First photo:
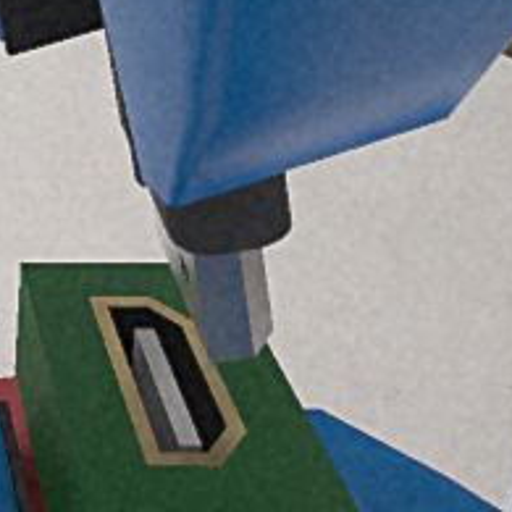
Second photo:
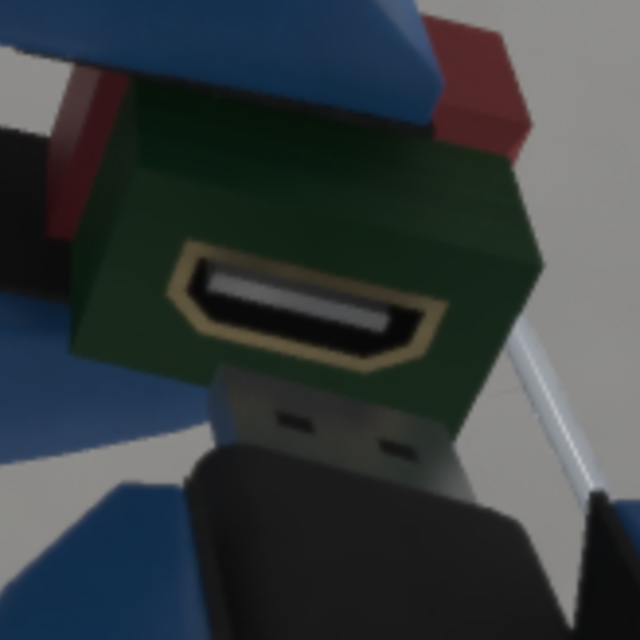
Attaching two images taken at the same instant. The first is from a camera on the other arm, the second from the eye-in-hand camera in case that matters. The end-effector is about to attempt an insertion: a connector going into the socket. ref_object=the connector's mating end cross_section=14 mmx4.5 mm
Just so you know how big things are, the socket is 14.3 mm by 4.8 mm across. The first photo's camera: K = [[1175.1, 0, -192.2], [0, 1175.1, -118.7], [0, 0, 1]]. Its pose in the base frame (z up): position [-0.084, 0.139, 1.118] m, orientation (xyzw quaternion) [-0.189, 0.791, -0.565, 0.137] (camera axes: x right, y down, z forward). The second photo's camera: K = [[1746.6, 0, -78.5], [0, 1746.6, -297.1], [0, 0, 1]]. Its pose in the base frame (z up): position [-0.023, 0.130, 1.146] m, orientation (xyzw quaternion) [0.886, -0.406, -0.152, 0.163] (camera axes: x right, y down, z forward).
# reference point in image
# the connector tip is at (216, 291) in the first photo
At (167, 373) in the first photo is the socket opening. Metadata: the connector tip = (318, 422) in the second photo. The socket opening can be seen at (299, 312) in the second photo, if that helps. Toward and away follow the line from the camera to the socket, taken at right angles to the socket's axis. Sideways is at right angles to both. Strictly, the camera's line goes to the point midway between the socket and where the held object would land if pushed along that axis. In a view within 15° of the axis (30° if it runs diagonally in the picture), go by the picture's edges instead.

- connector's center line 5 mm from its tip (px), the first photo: (206, 226)
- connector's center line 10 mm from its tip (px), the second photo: (355, 538)
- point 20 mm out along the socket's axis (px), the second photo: (341, 600)
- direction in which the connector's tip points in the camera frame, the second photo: [0.03, -0.23, 0.97]
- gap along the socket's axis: 5.1 mm
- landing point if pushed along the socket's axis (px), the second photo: (309, 357)
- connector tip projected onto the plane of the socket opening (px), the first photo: (209, 356)
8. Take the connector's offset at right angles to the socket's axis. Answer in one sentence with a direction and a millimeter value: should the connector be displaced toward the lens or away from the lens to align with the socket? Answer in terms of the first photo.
It should be displaced 2.7 mm toward the lens.
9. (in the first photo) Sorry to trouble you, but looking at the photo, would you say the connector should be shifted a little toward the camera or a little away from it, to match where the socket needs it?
toward
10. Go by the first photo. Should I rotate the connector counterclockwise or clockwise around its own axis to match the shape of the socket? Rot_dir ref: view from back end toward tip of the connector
counterclockwise
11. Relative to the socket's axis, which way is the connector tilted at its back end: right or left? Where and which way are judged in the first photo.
left
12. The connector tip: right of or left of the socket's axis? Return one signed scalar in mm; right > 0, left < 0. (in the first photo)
2.6
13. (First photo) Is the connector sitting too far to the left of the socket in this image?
No
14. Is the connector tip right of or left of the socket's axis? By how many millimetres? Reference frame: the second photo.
0.2 mm right
